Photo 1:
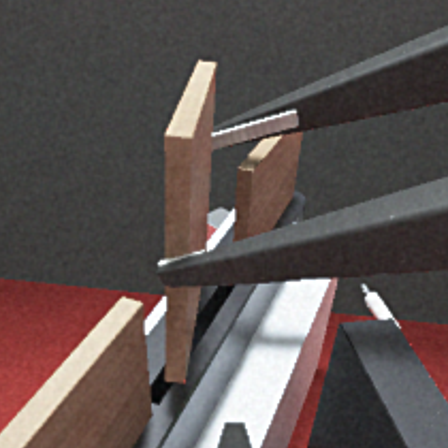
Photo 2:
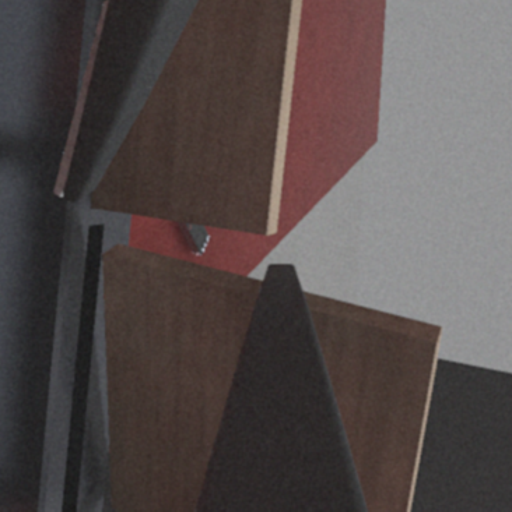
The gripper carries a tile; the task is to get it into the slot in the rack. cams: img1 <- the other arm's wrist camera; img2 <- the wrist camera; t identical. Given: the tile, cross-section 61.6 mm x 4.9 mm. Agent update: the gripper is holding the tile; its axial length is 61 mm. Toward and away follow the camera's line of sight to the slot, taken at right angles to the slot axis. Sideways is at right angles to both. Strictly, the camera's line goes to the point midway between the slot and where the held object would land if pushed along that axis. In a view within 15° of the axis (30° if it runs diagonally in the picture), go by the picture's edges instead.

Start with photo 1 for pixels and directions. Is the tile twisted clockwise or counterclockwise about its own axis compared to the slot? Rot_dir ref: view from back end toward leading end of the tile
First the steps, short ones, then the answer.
Across its leading end, its midline runs from (180, 310) to (197, 311)
Matched to the slot, that would run from (181, 308) to (196, 313)
So it's rolled about 18° counterclockwise
Answer: Counterclockwise
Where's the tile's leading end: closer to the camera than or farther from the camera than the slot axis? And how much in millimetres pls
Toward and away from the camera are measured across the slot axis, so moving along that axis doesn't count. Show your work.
Photo 1: leading end at (188, 311), slot at (197, 329)
Photo 2: leading end at (113, 384), slot at (81, 378)
Let g be the gap along the axis, d the offset away from photo 1's camera, and s the offset to the right in photo 1
s ≈ -2.7 mm
In photo 1 it looks 5.6 mm out along the axis: 0.74 g + 0.67 d + 0.01 s = 5.6
In photo 2 it looks -0.3 mm across the axis (down is positive): 0.67 d + 0.75 s = -0.3
Solving: g = 5.3 mm, d = 2.6 mm
Answer: 2.6 mm farther
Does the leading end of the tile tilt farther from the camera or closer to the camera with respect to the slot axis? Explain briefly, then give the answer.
If it were straight, the tile would be seen about 50° from end-on
It's seen about 54° from end-on
Its back end leans 54 - 50 = 4° farther from the camera, so its leading end points closer to the camera
Answer: Closer
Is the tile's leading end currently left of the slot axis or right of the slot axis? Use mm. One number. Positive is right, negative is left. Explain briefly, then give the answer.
Leading end at (188, 311), slot at (197, 329)
Gap along the axis ≈ 5.2 mm
Pushed straight in, it lands at (188, 324)
Its miss has a component of 9.0 px left
Scale that way ≈ 3.31 px/mm
Offset = 9.0 / 3.31 = 2.7 mm
Answer: -2.7
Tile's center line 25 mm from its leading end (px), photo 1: (191, 235)
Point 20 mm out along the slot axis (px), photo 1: (198, 275)
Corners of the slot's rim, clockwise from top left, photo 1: (227, 272), (241, 276), (159, 405), (140, 399)
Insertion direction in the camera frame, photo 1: [-0.06, 0.73, 0.68]
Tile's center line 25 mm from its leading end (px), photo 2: (225, 422)
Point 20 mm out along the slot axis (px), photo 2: (170, 400)
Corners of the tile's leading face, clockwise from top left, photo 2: (101, 253), (117, 243), (123, 491), (110, 508)
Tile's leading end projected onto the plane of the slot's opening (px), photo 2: (91, 378)
